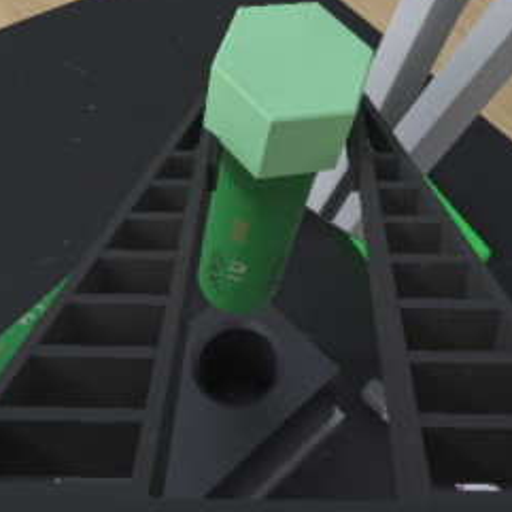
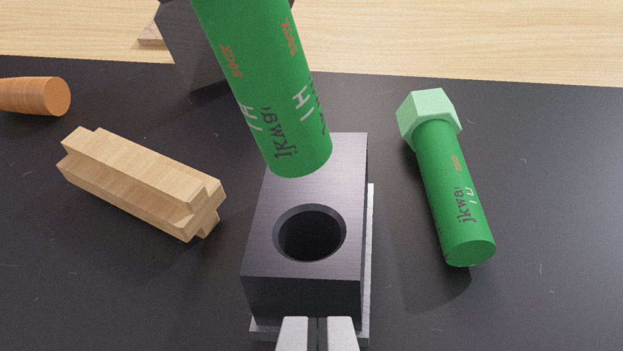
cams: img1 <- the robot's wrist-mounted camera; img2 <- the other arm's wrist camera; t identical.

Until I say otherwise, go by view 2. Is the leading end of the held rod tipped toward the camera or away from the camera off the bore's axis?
Away
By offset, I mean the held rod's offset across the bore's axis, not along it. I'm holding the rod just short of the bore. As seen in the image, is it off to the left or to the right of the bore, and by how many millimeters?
To the right, 1 mm
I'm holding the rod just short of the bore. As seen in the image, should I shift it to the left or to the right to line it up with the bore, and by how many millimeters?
To the left, 1 mm
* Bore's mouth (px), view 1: [237, 361]
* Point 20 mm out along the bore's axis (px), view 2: [303, 192]
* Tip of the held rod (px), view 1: [238, 276]
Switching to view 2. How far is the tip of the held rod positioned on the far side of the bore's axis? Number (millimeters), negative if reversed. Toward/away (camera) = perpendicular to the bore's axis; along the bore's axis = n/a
-4
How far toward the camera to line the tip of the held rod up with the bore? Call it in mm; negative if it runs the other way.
-4
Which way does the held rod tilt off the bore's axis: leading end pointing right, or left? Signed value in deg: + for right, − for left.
9
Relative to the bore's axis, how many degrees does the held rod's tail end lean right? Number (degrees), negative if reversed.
-9
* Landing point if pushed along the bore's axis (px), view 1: [243, 349]
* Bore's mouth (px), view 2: [309, 231]
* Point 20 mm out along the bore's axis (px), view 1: [235, 329]
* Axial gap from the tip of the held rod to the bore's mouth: 41 mm
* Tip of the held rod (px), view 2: [299, 151]
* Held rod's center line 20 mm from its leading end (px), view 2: [278, 98]
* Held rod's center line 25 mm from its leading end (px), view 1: [251, 227]
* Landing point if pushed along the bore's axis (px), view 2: [312, 239]
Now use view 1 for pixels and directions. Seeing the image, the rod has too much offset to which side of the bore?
The right
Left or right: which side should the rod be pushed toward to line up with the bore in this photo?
left
